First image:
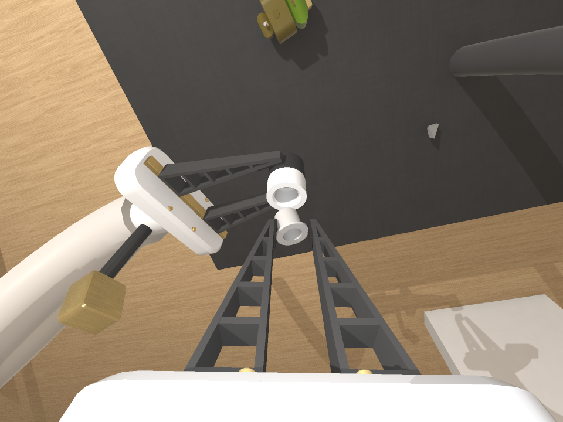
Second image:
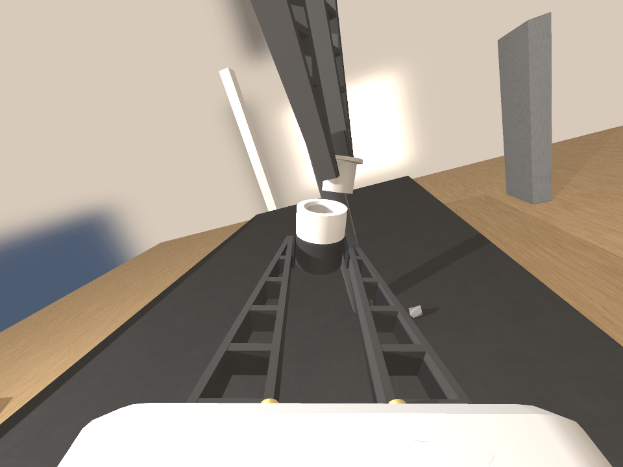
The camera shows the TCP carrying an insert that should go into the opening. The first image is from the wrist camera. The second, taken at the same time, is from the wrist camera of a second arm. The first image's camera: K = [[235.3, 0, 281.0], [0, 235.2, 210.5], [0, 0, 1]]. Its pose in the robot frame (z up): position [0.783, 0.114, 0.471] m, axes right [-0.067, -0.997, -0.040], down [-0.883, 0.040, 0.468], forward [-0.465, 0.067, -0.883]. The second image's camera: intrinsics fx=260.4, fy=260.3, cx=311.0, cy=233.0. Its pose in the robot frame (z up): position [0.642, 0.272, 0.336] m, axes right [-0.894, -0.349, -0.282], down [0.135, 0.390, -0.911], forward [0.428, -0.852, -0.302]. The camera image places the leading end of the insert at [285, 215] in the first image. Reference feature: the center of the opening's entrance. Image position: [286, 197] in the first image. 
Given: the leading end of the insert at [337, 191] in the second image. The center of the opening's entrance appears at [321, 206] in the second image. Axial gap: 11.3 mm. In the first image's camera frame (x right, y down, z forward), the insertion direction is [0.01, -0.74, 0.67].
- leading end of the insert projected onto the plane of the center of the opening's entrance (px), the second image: [335, 209]

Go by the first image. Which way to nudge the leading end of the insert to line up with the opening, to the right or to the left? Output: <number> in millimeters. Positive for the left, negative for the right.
-0.5
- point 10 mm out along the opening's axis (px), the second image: [322, 191]
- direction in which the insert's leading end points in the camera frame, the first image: [-0.24, -0.70, 0.67]
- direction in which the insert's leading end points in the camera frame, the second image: [-0.12, 0.97, 0.19]

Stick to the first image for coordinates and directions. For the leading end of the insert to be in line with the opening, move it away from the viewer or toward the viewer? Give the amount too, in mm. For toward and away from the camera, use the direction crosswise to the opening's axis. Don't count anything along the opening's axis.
toward, 9.3 mm

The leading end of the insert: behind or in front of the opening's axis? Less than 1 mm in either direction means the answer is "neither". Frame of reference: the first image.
behind
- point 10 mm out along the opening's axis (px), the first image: [286, 206]
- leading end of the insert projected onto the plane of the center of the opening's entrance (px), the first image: [285, 205]

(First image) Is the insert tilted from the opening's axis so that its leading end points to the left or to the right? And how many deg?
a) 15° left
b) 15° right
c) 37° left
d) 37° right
a

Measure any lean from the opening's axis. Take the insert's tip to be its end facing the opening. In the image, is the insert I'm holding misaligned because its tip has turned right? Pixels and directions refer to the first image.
No
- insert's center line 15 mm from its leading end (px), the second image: [340, 166]
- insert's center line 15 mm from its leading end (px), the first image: [290, 230]
